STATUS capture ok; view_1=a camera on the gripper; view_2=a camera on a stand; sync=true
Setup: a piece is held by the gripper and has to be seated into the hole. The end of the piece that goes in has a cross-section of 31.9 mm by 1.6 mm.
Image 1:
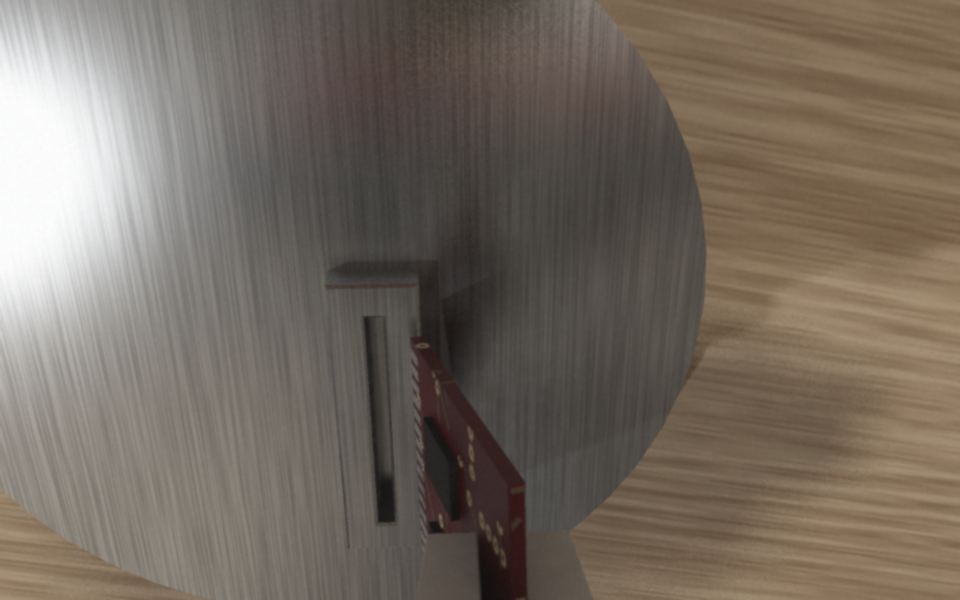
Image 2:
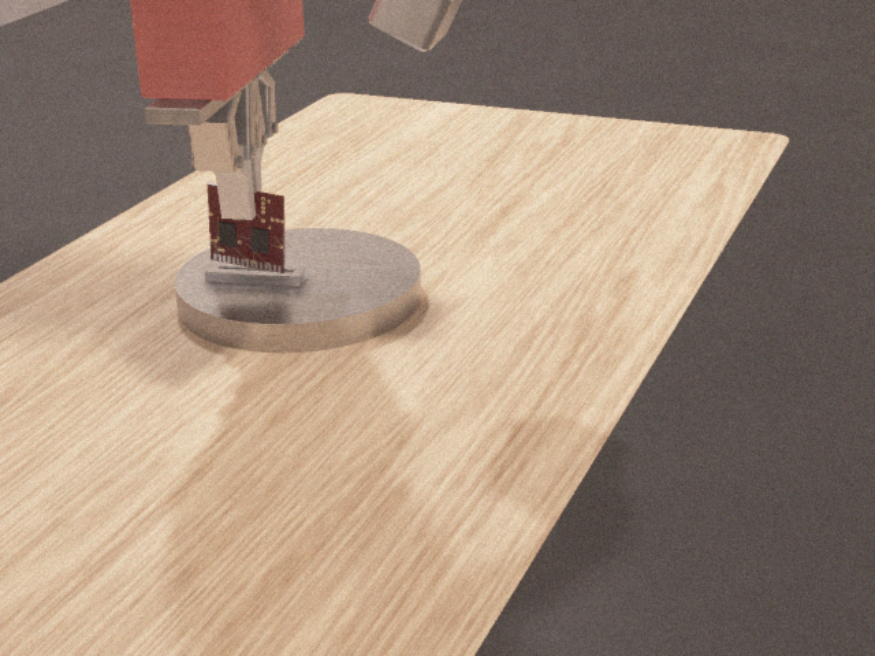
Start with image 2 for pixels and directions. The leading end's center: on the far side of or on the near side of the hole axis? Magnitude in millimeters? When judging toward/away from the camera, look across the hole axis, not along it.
near side, 5 mm
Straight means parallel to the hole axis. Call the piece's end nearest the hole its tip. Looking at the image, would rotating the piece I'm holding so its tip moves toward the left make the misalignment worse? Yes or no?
Yes
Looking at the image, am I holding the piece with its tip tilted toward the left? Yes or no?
Yes
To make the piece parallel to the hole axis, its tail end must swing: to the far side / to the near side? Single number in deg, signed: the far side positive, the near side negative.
17
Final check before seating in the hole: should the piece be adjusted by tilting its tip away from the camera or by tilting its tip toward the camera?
It should be adjusted by tilting its tip 17° toward the camera.
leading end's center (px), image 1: (422, 450)
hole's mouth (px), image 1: (380, 427)
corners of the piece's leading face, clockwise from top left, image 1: (409, 336), (421, 335), (433, 555), (422, 557)
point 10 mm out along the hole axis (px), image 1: (375, 473)
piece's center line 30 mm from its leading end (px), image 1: (490, 581)
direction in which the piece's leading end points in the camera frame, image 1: [-0.29, -0.29, 0.91]
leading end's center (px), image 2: (247, 265)
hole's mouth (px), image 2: (255, 269)
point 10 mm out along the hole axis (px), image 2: (253, 247)
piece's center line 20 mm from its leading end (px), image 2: (246, 228)
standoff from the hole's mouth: 4 mm
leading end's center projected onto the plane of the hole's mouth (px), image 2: (248, 274)
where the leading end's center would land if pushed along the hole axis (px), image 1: (422, 434)
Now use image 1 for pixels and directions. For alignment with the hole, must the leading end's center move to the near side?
yes
